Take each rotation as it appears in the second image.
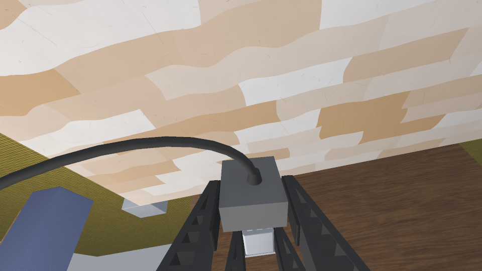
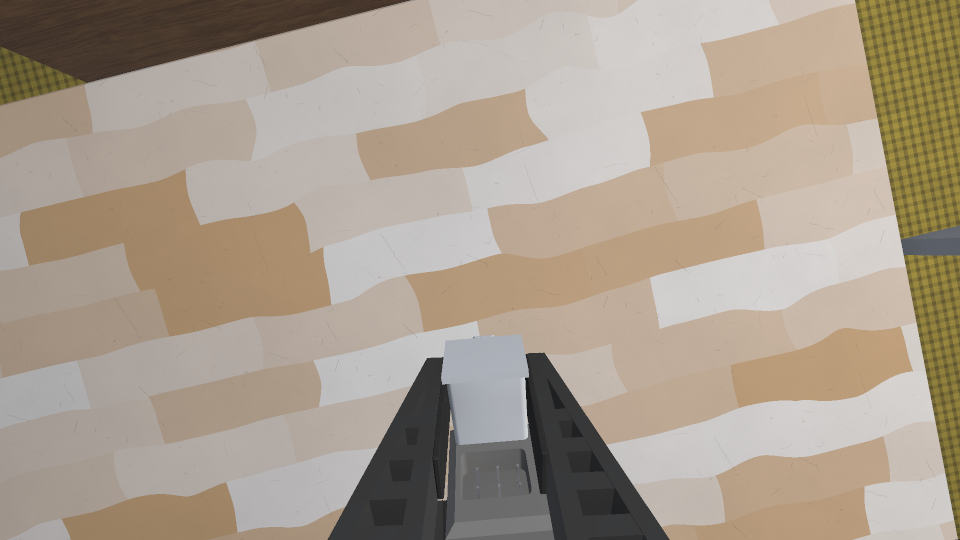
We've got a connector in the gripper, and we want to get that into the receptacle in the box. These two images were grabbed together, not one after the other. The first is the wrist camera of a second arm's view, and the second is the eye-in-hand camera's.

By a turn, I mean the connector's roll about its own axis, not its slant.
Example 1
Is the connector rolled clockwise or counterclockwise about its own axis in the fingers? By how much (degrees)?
0°

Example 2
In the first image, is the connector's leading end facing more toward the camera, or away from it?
Toward
